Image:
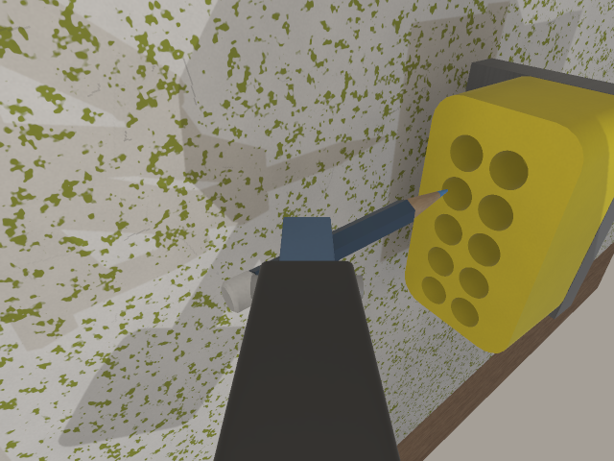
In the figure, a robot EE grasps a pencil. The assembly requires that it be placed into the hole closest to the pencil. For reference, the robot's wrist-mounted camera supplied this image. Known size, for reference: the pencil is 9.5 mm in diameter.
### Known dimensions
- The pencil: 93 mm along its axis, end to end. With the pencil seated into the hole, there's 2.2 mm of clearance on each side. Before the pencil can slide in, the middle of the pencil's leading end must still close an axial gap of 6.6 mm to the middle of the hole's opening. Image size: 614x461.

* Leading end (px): (447, 190)
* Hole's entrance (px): (456, 194)
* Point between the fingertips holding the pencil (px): (307, 248)
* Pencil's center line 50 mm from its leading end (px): (346, 240)
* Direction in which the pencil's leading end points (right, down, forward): [0.81, -0.37, 0.46]
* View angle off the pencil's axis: 43.2°
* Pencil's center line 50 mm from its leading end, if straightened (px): (345, 235)
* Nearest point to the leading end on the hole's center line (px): (445, 199)
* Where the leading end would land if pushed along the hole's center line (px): (458, 185)

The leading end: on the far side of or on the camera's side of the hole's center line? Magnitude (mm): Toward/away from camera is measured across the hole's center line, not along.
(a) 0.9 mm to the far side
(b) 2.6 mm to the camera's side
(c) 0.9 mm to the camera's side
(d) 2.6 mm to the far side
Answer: b

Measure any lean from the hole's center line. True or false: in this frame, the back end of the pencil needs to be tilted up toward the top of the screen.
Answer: True

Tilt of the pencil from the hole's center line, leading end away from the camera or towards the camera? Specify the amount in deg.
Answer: Towards, 1.2°
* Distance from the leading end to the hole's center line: 3.8 mm
